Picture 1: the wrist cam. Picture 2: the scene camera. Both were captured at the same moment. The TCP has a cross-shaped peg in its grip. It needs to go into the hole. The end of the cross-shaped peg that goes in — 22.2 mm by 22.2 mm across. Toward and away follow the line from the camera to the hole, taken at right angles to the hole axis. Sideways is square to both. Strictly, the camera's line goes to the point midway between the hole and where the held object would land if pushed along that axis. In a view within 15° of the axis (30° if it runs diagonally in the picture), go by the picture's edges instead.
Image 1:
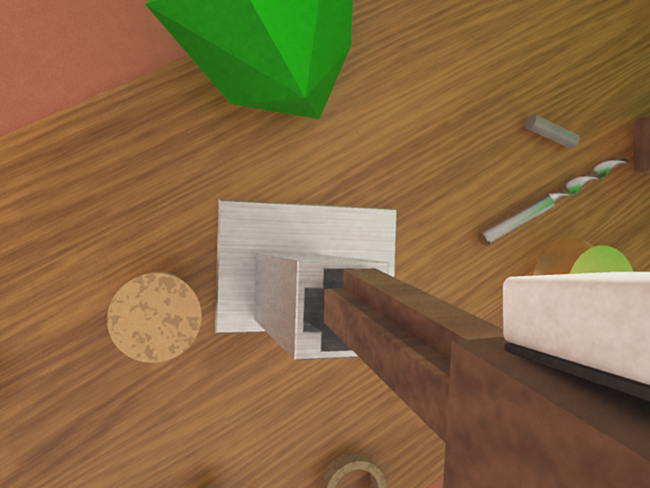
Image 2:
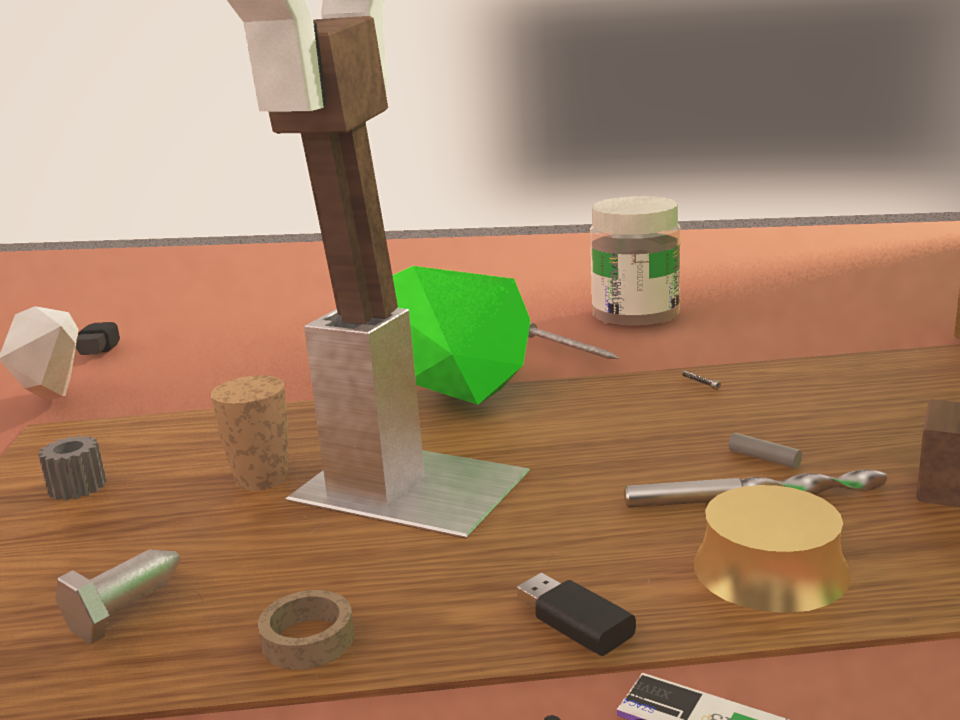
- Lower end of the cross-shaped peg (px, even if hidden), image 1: (357, 302)
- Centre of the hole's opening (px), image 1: (343, 309)
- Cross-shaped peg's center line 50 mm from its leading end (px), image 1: (440, 362)
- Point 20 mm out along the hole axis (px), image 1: (367, 320)
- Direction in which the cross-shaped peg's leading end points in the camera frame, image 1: [-0.29, -0.14, 0.95]
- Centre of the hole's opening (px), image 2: (357, 317)
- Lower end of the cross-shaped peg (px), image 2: (368, 312)
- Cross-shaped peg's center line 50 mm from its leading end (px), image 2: (345, 193)
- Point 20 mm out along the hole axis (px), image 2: (351, 268)
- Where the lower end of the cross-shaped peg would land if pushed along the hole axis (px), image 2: (368, 316)
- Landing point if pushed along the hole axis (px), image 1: (355, 302)
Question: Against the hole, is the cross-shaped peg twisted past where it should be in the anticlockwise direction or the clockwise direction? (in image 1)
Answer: anticlockwise
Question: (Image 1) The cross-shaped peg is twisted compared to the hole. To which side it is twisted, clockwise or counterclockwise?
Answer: Counterclockwise
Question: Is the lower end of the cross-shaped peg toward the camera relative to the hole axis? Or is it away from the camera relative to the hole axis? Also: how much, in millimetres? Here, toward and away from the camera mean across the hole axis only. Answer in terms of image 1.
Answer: Away, 3.0 mm
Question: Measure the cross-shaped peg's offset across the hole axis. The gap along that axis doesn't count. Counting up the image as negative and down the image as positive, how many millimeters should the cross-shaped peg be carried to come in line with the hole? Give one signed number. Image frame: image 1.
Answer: +3.5 mm
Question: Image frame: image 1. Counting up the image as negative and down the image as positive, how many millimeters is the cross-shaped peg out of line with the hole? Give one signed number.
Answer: -3.5 mm
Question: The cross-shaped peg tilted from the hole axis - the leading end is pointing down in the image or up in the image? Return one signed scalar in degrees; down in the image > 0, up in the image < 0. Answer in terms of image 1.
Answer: -7
